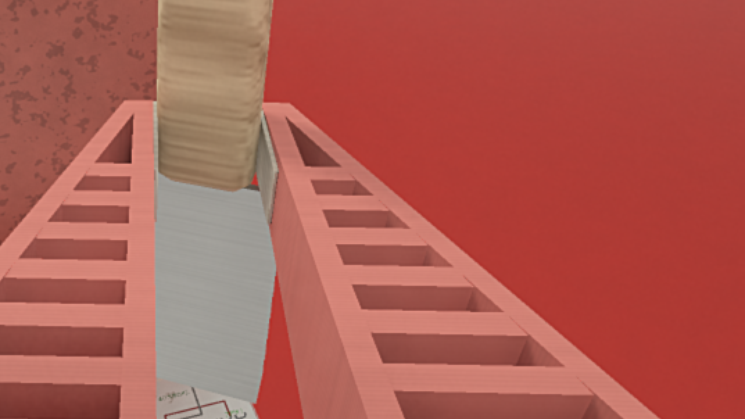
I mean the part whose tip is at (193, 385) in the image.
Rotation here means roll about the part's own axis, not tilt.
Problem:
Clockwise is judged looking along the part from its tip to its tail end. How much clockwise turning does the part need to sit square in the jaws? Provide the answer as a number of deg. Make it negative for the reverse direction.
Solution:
17
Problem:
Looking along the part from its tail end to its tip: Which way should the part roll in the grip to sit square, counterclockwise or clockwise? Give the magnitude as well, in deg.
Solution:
Counterclockwise, 17°
